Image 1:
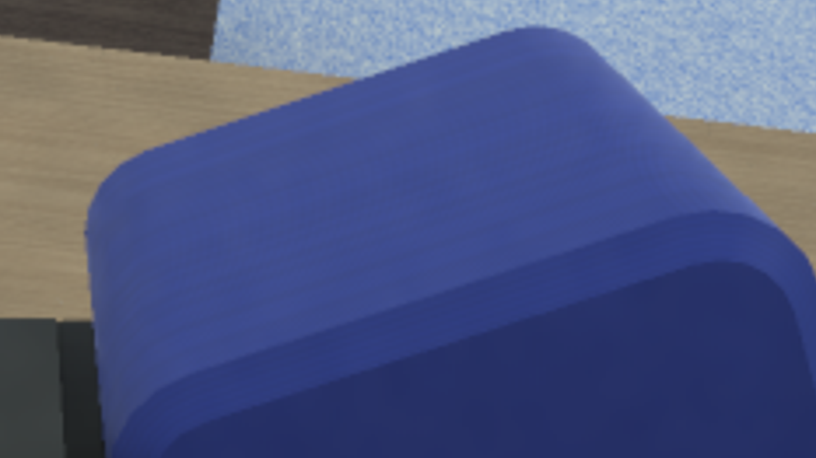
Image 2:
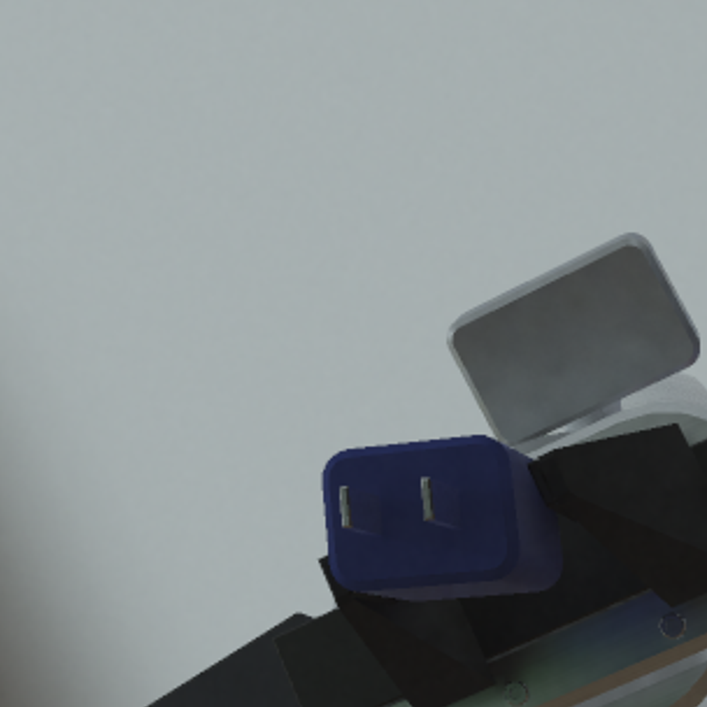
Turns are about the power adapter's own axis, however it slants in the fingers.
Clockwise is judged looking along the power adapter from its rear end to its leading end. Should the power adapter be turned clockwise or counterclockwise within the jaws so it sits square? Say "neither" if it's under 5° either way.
clockwise
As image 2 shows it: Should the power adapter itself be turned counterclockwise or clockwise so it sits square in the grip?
counterclockwise
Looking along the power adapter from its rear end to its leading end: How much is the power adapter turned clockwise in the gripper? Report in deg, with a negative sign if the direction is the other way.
-19.0
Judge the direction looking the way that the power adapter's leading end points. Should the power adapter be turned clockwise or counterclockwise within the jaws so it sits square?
clockwise
